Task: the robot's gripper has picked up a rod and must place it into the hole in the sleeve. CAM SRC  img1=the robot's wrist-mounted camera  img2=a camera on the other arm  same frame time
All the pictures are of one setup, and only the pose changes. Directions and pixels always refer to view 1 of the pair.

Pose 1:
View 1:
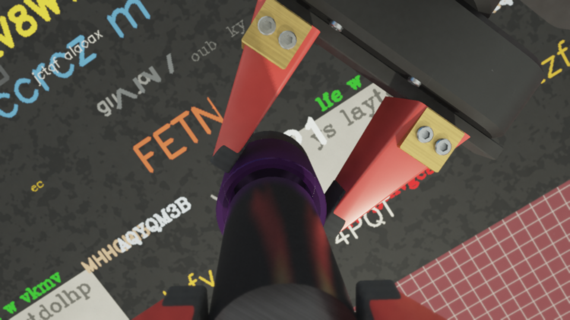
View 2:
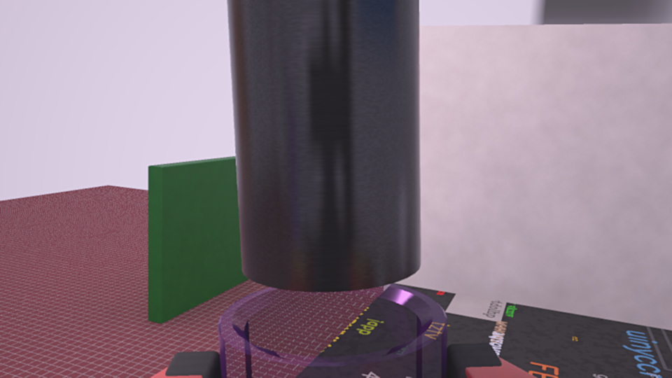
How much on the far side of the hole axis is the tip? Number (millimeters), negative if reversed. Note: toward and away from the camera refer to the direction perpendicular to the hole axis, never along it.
-0.1

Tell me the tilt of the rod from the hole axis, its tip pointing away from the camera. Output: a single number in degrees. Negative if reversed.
0

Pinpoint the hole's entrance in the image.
(271,211)

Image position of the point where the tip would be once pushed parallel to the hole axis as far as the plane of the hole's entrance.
(271,211)

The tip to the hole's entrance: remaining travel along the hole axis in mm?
9.1 mm

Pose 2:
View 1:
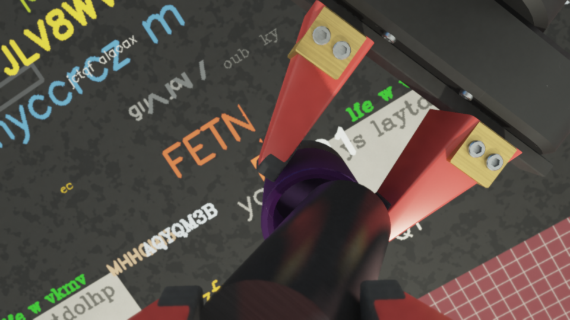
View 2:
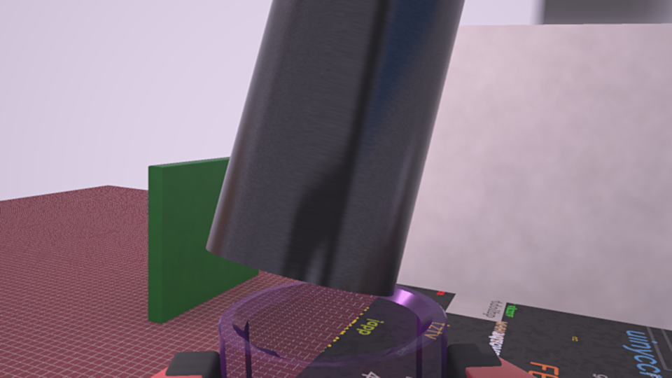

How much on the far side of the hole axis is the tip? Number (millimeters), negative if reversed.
0.0

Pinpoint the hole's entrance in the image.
(316,222)

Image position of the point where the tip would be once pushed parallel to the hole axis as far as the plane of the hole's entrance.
(339,214)

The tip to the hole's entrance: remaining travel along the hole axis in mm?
9.9 mm

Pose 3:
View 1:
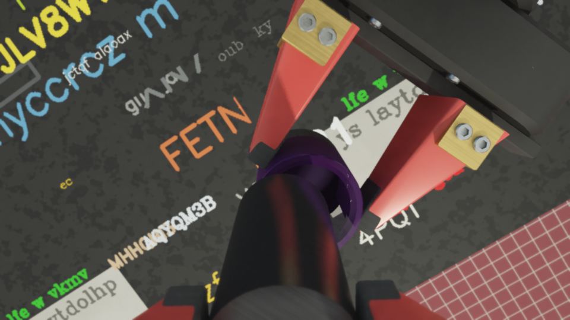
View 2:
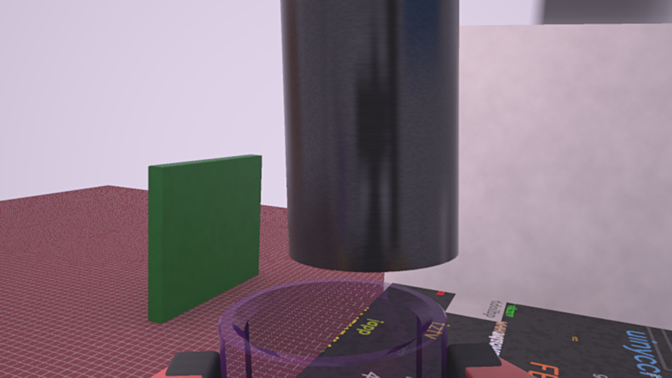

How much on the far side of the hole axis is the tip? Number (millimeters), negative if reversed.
-1.3

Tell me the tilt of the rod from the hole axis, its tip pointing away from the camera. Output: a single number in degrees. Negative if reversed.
-1

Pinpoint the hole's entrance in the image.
(308,207)

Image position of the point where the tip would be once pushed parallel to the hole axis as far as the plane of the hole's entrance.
(282,207)

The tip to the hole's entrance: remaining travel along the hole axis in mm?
9.8 mm
